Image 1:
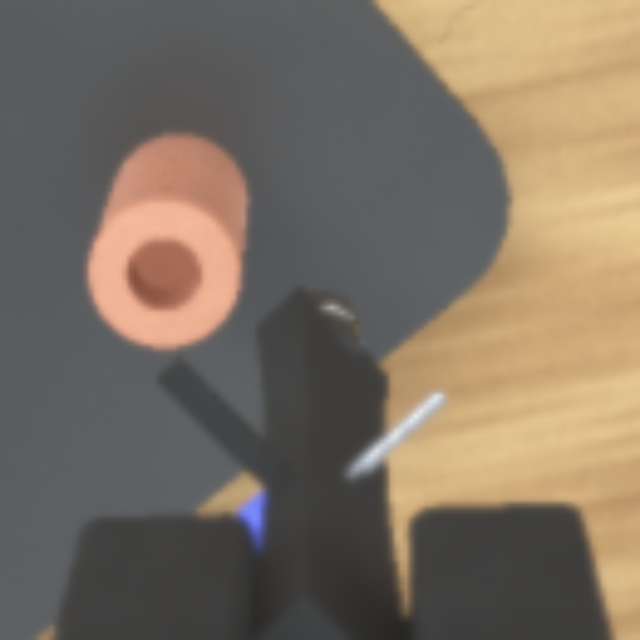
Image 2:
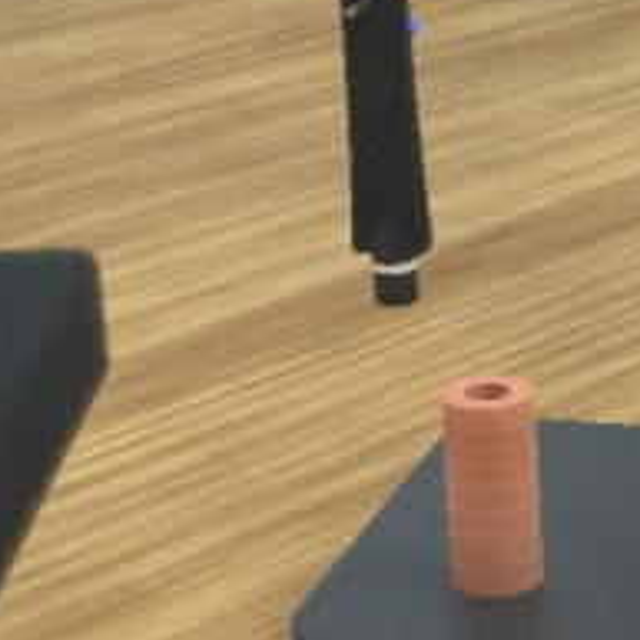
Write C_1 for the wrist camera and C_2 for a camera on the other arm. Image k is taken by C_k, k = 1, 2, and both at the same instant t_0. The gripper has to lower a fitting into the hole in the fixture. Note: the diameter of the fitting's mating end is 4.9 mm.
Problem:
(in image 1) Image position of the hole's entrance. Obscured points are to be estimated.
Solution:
x=163, y=274

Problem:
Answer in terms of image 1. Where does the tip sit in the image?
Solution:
x=321, y=325

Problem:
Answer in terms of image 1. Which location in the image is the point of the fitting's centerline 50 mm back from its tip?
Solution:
x=332, y=609

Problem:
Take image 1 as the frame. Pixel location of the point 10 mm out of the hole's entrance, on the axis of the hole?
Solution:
x=155, y=312

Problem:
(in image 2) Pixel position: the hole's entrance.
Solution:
x=487, y=391

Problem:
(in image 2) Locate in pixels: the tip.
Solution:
x=397, y=300

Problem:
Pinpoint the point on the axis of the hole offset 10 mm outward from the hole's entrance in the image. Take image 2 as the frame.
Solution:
x=482, y=307

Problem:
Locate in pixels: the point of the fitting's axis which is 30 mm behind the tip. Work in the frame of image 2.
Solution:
x=376, y=30

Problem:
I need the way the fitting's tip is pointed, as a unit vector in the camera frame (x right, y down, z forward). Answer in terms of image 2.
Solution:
[0.07, 0.96, 0.27]

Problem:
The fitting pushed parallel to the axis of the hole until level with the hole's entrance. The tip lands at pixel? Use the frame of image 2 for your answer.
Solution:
x=404, y=415

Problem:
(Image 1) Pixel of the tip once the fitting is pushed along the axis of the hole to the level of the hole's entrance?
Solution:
x=321, y=273

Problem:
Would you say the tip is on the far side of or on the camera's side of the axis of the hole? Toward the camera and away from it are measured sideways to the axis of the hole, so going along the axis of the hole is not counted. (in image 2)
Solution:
Camera's side

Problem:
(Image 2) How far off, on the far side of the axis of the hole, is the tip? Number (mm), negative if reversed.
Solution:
-5.6

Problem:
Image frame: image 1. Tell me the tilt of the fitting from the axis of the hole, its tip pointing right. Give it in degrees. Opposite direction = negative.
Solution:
-1

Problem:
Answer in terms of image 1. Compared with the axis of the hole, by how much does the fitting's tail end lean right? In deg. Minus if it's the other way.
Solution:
1

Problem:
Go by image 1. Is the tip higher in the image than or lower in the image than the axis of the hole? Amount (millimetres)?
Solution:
Higher, 0.3 mm
